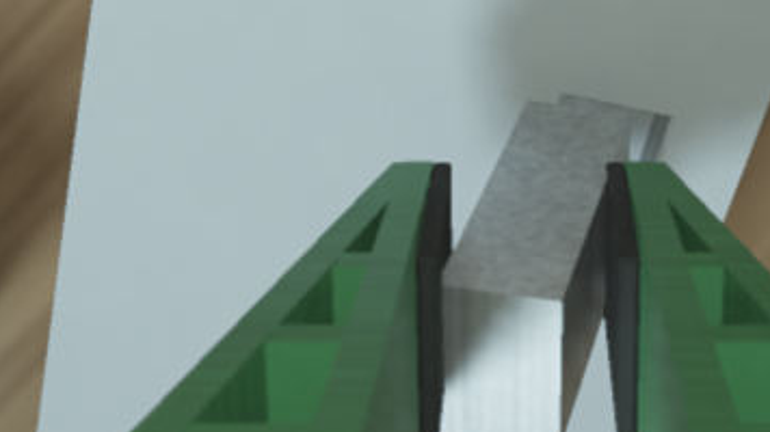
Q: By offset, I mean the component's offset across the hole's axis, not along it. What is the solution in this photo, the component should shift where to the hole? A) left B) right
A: B

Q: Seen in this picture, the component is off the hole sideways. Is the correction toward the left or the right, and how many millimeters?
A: Toward the right, 1.7 mm

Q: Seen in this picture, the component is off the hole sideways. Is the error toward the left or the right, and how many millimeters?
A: Toward the left, 1.7 mm

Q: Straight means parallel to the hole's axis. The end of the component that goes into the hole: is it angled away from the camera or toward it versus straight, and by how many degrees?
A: Away from the camera, 5°

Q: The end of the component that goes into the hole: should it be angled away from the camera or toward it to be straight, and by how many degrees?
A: Toward the camera, 5°

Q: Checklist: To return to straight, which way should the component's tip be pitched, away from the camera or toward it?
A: The tip should be pitched 5° toward the camera.

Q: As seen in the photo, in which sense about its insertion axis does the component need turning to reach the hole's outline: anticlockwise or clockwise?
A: clockwise

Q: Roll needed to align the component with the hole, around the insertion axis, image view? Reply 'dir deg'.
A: cw 14

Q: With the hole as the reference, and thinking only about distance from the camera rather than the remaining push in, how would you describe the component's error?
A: Closer to the camera than the target

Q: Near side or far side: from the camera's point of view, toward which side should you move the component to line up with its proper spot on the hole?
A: Far side

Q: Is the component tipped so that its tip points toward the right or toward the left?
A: Its tip points toward the right.

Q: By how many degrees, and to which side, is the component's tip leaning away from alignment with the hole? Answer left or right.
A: 13 degrees, right

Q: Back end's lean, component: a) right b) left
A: b
